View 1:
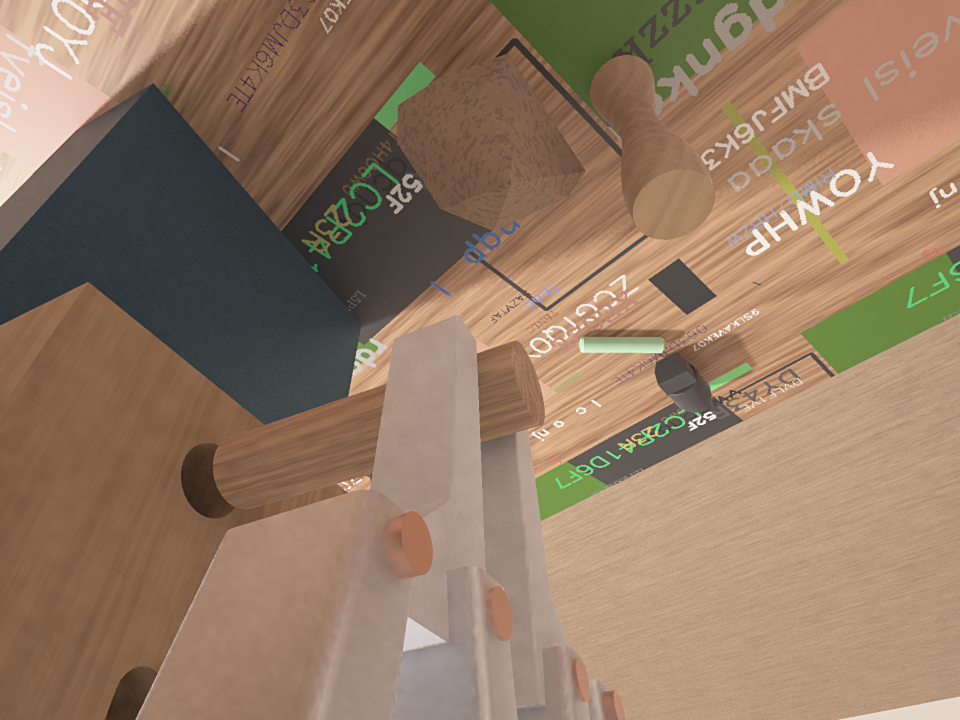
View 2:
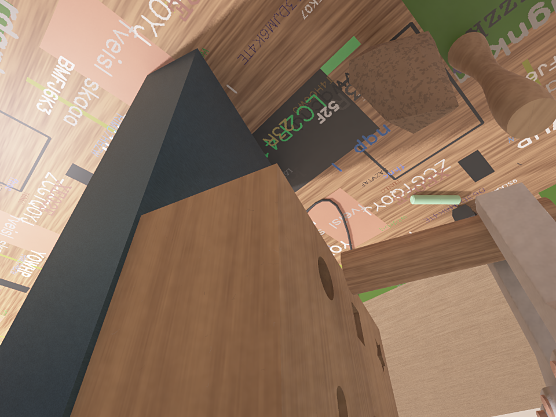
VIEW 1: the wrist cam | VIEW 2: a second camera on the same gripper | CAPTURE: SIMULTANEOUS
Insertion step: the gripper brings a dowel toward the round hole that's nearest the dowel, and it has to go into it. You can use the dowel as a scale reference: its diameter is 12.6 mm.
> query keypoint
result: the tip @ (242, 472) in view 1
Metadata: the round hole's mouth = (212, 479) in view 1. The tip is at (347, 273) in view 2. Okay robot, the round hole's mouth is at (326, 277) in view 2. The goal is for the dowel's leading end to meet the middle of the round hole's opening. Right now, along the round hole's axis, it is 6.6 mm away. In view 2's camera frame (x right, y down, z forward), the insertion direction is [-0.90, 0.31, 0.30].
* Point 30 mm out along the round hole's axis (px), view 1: (358, 433)
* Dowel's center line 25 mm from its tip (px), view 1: (366, 433)
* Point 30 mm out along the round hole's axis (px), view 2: (430, 251)
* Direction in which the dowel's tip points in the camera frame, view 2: [-0.90, 0.30, 0.30]
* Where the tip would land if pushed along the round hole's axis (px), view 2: (326, 278)
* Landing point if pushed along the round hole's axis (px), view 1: (212, 481)

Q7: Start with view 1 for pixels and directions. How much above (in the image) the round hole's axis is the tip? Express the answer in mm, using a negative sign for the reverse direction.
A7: -0.2

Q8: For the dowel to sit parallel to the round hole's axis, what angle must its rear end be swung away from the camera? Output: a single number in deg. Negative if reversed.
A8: 0
